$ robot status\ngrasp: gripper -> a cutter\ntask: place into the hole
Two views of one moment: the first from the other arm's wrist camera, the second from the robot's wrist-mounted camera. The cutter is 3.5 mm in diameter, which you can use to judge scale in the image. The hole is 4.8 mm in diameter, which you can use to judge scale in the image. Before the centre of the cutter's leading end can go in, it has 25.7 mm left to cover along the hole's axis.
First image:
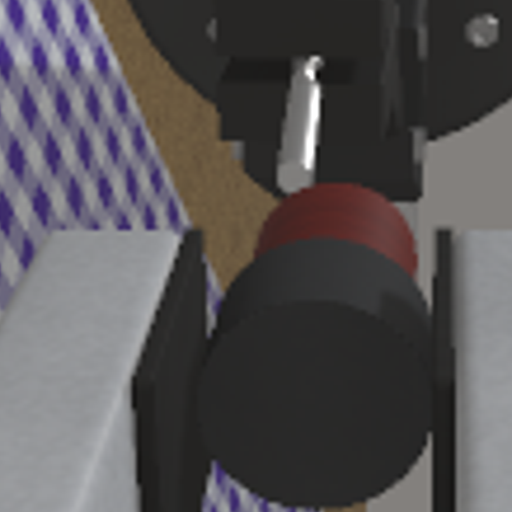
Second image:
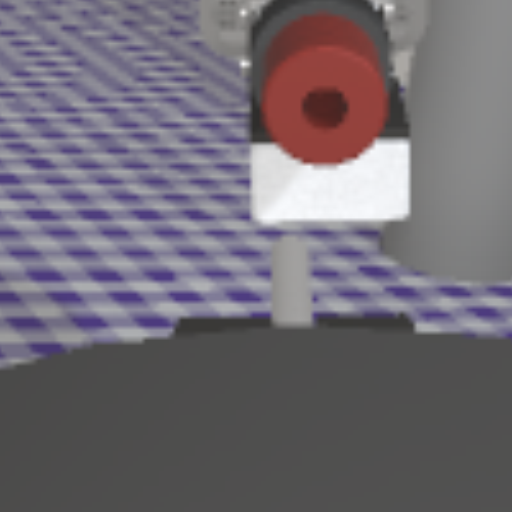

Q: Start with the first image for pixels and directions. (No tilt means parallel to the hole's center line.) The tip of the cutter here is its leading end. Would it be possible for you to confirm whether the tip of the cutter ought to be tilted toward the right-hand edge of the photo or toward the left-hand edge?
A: It ought to be tilted toward the left-hand edge.
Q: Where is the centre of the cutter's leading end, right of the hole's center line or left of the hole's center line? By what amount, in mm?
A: left, 4.9 mm
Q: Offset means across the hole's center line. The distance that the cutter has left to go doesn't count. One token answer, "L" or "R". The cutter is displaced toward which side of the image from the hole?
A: L
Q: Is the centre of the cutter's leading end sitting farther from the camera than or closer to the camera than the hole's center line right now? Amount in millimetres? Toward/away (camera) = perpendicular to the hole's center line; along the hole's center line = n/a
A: farther, 5.1 mm
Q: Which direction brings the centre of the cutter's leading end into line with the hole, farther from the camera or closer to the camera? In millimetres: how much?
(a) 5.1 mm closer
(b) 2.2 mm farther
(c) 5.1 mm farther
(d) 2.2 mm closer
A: a
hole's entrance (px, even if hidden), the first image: [336, 255]
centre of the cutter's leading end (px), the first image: [294, 179]
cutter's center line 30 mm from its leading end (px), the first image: [307, 77]
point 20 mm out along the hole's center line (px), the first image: [349, 162]
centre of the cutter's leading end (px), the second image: [289, 251]
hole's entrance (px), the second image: [324, 108]
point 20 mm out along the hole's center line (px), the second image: [330, 171]
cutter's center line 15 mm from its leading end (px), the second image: [292, 321]
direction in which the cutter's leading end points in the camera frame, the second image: [0.00, -0.33, 0.94]
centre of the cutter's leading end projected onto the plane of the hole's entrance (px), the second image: [287, 161]
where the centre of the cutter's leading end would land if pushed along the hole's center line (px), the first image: [267, 300]
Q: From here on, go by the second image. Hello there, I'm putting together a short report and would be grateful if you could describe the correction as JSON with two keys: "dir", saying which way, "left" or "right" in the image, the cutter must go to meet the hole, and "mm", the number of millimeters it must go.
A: {"dir": "right", "mm": 4.3}
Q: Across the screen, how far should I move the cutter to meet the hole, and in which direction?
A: 4.3 mm to the right
